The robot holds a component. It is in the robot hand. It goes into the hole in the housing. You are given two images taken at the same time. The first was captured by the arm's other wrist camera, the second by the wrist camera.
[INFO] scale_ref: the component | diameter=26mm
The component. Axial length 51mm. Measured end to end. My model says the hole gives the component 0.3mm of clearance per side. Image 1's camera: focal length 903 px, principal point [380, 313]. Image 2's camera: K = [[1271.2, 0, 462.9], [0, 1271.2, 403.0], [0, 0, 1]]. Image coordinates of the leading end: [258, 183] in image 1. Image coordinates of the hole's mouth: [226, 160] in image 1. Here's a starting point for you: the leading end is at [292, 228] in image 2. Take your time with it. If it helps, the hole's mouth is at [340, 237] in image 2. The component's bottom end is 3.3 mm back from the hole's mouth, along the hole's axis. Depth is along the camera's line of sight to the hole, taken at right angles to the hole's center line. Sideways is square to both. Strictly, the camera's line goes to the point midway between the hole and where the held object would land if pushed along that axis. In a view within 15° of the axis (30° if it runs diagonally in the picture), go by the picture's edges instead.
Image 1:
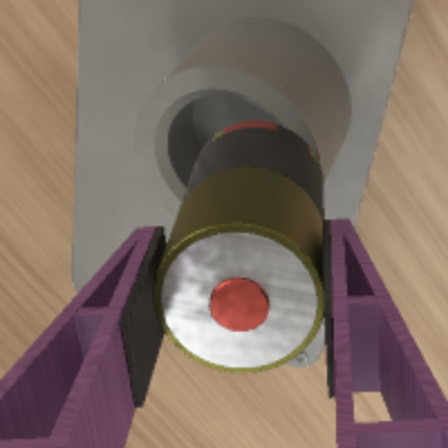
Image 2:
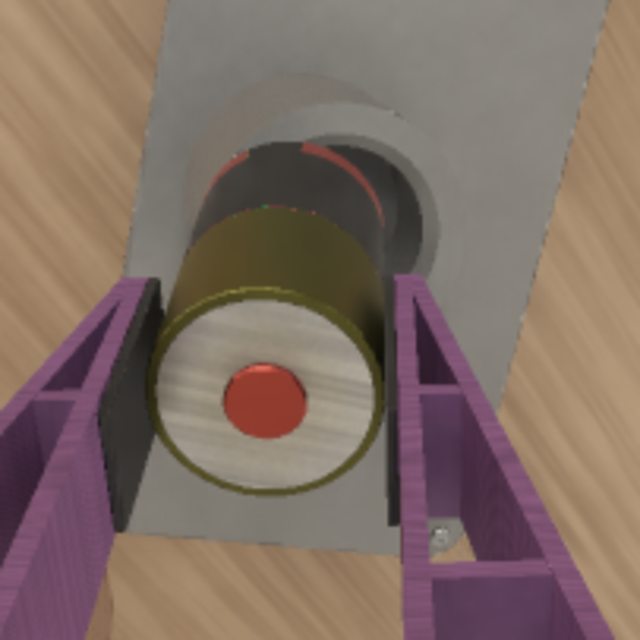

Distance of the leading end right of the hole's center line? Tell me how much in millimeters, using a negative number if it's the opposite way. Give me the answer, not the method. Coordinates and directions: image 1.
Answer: 7.8

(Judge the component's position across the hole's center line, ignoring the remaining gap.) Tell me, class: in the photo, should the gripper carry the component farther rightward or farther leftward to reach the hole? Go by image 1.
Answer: It should carry it farther leftward.

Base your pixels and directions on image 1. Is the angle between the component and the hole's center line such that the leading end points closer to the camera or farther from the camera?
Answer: Farther

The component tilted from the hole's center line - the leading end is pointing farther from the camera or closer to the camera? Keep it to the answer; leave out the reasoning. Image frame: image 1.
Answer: Farther

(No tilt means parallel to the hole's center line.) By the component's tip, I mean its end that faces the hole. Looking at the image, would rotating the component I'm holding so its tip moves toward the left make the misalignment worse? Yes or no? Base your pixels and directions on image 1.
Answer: Yes

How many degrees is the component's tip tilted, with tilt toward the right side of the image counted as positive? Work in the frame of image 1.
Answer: -7°
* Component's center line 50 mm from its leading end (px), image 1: [239, 302]
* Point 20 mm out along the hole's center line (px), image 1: [192, 209]
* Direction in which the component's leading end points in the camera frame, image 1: [-0.06, -0.49, 0.87]
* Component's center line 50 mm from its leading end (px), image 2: [265, 398]
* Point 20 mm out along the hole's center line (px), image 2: [371, 275]
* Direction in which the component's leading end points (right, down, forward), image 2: [-0.06, -0.49, 0.87]
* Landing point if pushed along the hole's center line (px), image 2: [288, 222]
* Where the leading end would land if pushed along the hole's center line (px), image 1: [263, 175]

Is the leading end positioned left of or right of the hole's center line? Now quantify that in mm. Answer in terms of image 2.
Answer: Left, 7.5 mm
